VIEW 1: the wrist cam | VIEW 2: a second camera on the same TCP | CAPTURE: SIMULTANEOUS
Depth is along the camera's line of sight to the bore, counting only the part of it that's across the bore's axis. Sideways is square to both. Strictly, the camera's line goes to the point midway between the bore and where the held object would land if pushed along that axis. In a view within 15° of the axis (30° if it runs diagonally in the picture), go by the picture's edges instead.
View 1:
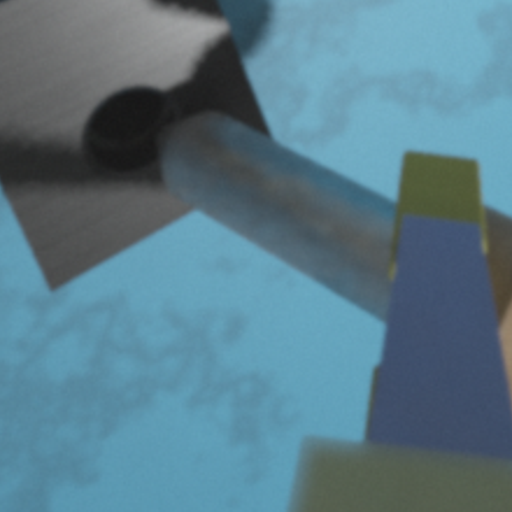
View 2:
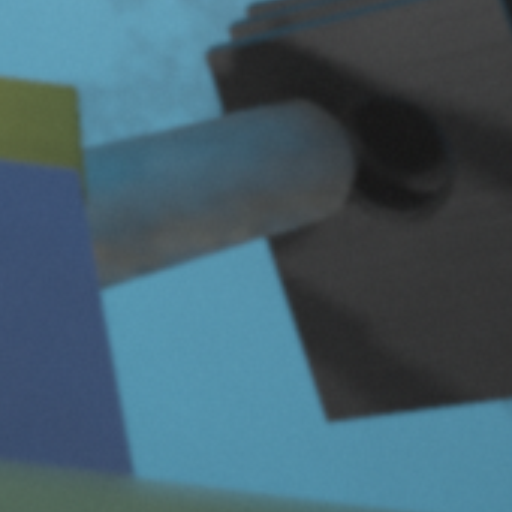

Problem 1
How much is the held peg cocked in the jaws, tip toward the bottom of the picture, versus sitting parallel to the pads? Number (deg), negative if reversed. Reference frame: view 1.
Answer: -0.1
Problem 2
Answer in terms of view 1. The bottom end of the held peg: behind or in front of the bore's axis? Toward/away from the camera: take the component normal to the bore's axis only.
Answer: Behind
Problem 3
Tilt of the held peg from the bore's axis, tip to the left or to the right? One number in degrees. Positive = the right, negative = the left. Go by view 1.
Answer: -26.5
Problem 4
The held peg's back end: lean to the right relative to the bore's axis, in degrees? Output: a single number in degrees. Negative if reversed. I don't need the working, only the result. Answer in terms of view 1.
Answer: 26.5
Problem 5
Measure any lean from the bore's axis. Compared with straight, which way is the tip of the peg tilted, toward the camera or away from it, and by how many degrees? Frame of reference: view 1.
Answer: Toward the camera, 12.4°
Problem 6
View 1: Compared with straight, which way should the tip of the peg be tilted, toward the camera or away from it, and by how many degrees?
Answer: Away from the camera, 12.4°
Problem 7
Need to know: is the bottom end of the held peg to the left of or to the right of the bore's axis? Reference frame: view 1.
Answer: Right
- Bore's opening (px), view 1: x=133, y=133
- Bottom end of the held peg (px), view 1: x=166, y=136
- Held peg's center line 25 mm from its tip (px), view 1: x=256, y=186
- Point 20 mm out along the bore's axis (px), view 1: x=146, y=182
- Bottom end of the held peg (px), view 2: x=348, y=146
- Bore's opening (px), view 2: x=390, y=159
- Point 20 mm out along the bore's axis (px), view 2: x=369, y=217
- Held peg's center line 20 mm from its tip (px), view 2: x=255, y=172
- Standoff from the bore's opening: 1.3 mm
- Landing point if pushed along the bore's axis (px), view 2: x=350, y=143
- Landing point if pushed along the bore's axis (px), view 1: x=165, y=134
